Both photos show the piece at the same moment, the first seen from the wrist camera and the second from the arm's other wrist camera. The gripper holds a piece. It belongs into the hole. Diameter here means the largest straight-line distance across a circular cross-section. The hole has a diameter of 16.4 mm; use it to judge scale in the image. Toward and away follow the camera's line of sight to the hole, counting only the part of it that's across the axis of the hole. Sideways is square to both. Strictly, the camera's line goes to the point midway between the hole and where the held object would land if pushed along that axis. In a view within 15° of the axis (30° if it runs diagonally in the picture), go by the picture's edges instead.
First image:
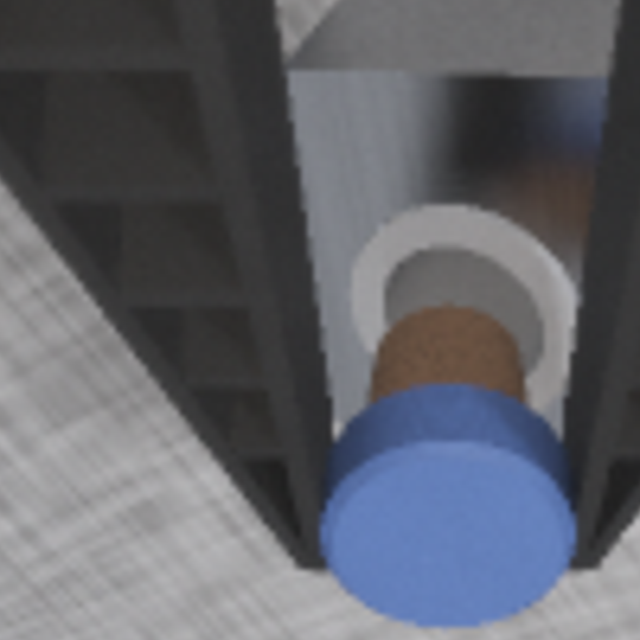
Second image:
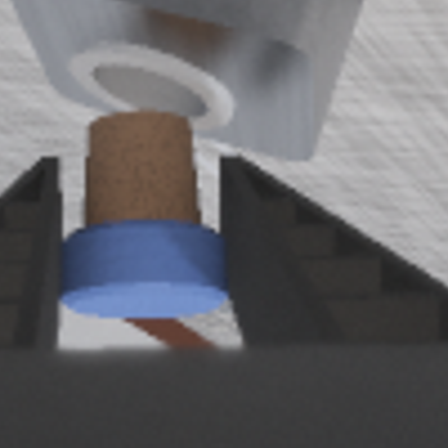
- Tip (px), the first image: [448, 366]
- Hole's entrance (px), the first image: [462, 322]
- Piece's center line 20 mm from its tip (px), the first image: [448, 509]
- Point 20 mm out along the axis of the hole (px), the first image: [386, 449]
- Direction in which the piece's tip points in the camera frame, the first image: [0.00, -0.76, 0.65]
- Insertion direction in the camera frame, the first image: [0.34, -0.71, 0.61]
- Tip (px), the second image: [139, 126]
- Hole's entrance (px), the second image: [149, 92]
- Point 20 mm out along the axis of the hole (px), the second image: [101, 227]
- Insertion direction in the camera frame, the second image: [0.34, -0.91, 0.25]
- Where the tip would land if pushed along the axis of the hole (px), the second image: [149, 97]
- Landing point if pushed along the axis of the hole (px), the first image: [463, 340]
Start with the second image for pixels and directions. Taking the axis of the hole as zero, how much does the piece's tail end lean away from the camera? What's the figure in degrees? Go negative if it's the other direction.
-1.1
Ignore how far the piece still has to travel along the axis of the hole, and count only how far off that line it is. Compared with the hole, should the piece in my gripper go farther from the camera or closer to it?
It should go closer to the camera.
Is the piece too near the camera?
No
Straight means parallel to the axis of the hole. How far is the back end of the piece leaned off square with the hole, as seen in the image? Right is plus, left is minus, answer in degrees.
20.1°
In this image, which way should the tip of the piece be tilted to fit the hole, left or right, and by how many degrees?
Right, 20.1 degrees
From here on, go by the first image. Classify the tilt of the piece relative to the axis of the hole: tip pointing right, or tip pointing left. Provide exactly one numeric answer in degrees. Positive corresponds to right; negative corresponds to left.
-18.5
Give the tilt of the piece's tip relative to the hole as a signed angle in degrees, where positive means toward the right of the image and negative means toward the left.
-18.5°
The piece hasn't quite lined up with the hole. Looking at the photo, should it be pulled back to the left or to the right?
It should be pulled back to the left.
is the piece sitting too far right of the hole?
yes
